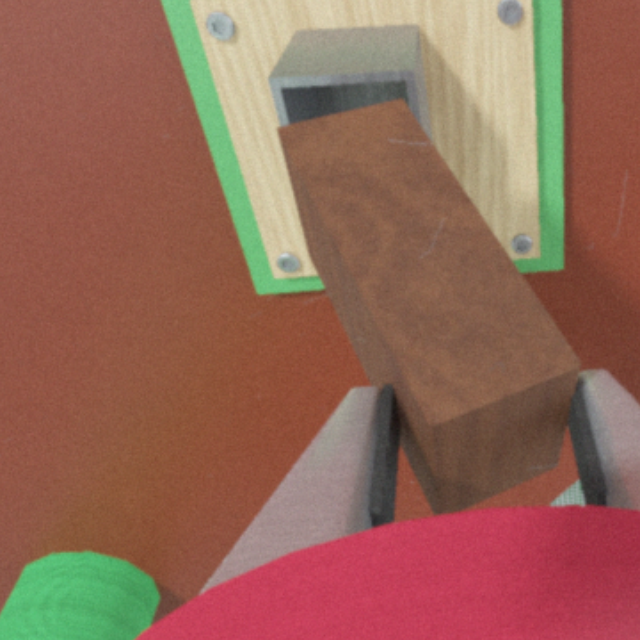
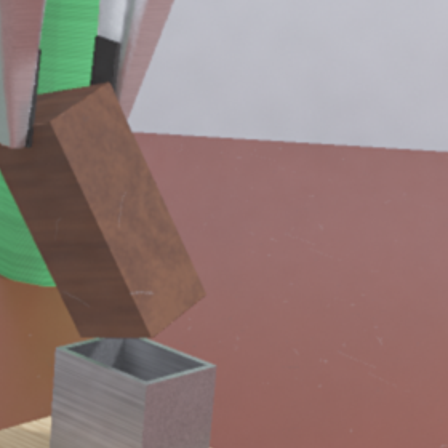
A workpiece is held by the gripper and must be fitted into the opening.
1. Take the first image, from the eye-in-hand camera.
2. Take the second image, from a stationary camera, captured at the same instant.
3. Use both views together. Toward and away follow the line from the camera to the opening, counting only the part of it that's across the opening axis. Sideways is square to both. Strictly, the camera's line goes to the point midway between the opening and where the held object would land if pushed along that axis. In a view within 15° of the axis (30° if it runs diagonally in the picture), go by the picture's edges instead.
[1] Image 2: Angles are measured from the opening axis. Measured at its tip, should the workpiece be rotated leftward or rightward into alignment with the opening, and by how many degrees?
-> Leftward, 28°
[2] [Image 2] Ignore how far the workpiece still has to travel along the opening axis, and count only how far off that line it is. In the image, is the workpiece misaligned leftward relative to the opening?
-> No
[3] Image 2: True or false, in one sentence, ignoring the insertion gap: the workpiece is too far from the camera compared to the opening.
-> False, it is not too far from the camera.
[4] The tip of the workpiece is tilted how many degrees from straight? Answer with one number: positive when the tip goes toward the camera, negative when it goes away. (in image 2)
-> -4°
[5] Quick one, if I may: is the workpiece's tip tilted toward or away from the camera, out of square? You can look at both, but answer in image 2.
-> Away
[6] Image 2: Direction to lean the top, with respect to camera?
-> Away from the camera.
